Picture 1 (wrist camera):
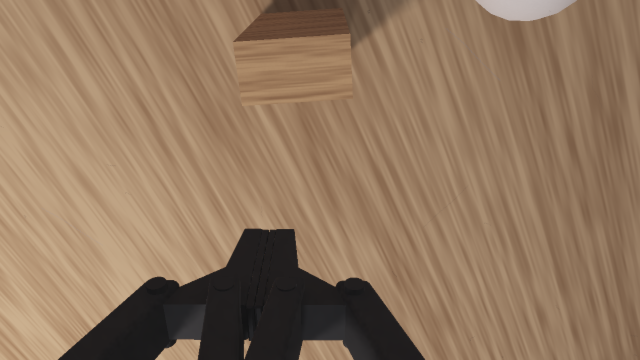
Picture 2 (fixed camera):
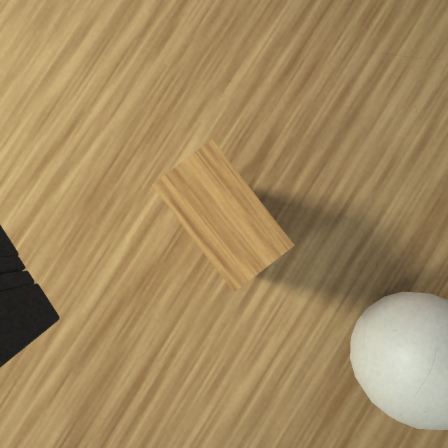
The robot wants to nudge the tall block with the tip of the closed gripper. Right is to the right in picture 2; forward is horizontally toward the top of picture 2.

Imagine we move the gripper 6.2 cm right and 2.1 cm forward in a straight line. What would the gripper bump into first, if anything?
Nothing
